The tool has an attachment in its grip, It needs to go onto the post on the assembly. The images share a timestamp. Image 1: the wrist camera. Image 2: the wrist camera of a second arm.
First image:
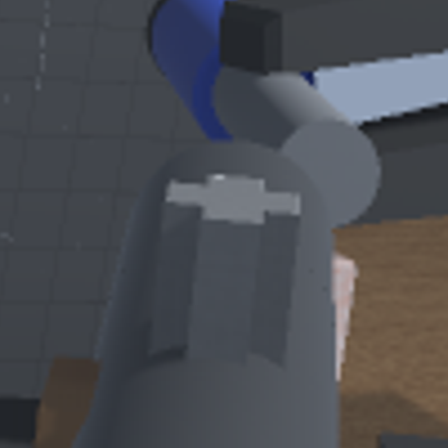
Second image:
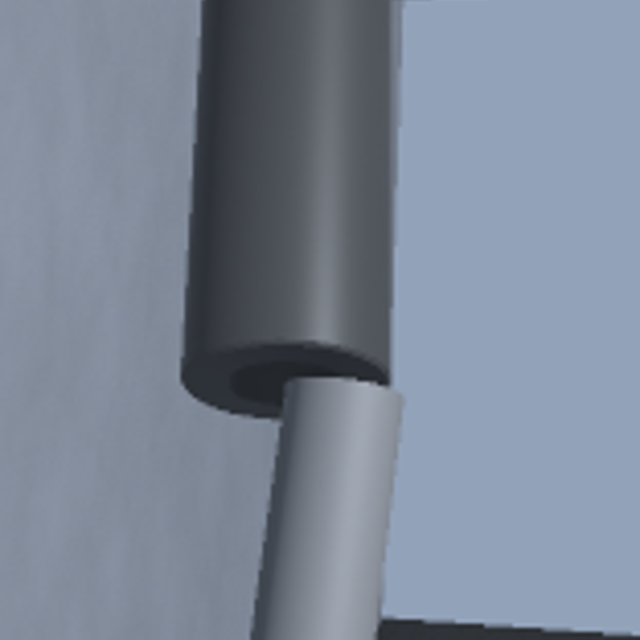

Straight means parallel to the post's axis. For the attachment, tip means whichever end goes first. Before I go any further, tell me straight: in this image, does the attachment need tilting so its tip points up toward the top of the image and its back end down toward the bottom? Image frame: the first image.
No

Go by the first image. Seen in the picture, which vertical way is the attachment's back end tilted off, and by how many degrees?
Down, 6°

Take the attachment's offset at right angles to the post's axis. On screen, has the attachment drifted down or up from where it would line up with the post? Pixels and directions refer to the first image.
Down

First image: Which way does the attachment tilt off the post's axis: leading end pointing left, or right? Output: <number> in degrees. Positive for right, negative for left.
9

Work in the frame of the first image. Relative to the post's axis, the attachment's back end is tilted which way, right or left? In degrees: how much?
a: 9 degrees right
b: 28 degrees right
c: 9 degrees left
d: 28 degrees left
c
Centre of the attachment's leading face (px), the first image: (229, 240)
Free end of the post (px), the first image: (327, 173)
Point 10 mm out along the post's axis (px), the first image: (349, 198)
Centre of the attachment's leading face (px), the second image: (286, 384)
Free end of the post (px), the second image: (345, 391)
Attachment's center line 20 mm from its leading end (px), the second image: (293, 154)
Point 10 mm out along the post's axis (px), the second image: (362, 259)
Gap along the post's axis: 1.7 mm
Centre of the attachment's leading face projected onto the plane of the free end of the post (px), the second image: (283, 406)
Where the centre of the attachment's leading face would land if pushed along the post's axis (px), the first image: (227, 235)

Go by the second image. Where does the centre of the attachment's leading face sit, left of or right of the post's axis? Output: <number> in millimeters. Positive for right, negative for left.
-4.4

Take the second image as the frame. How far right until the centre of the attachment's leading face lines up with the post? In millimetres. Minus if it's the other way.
4.4
